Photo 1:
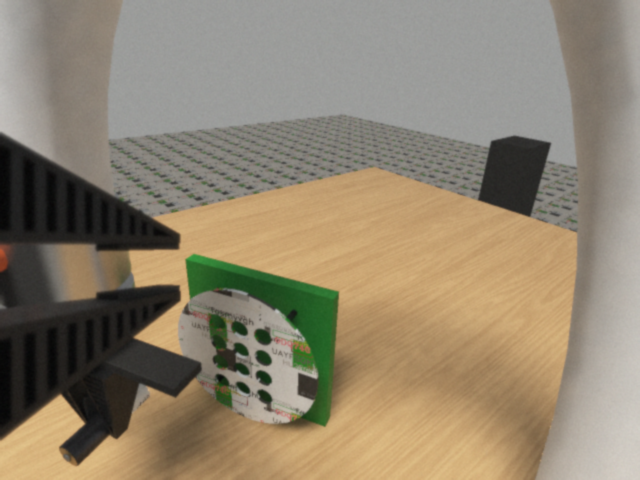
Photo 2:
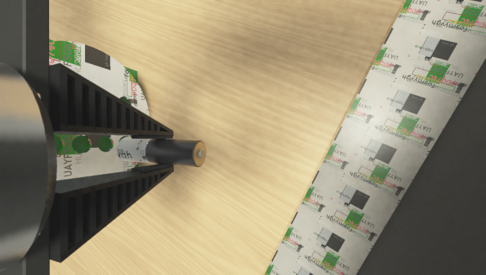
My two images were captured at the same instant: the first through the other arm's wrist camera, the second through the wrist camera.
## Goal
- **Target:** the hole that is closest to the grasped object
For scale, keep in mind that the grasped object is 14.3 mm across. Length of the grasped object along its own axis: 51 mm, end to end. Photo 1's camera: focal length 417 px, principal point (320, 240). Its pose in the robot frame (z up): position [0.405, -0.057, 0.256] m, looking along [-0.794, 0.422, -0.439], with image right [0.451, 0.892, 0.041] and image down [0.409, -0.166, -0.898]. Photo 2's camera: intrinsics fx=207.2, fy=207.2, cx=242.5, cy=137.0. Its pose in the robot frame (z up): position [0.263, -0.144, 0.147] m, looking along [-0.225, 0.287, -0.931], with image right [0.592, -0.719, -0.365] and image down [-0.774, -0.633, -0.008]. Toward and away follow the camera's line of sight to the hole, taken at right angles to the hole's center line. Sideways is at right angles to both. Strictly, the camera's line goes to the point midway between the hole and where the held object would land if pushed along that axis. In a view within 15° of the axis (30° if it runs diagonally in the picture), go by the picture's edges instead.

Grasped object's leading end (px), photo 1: (141, 388)
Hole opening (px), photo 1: (217, 322)
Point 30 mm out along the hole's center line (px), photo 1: (191, 346)
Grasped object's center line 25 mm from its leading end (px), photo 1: (107, 419)
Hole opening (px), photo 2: (52, 145)
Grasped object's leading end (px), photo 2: (126, 148)
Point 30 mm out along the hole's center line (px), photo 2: (78, 144)
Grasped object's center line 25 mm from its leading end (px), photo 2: (161, 151)
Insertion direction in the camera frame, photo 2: [-0.93, 0.02, 0.36]
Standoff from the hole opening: 74.5 mm
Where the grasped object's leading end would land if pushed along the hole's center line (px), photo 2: (53, 148)
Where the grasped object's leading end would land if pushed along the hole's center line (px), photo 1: (213, 321)

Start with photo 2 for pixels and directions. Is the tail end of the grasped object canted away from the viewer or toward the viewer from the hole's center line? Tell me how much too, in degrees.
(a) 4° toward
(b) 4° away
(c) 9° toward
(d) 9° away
b

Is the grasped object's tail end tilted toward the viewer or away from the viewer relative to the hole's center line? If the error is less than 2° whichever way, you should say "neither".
Away
